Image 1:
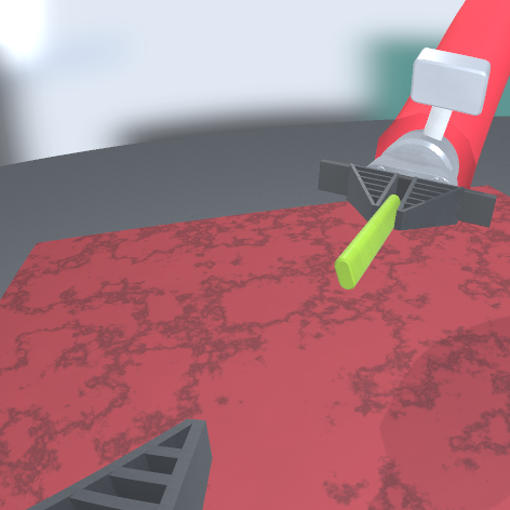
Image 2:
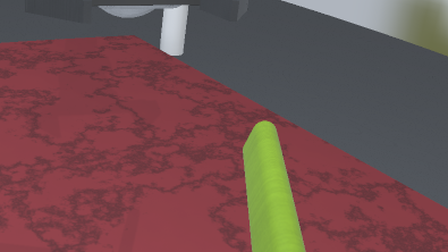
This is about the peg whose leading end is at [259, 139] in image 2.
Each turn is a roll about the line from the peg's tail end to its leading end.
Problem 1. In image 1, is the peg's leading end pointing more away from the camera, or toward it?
toward

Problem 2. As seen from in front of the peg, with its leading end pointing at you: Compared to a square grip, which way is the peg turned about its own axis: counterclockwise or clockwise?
counterclockwise
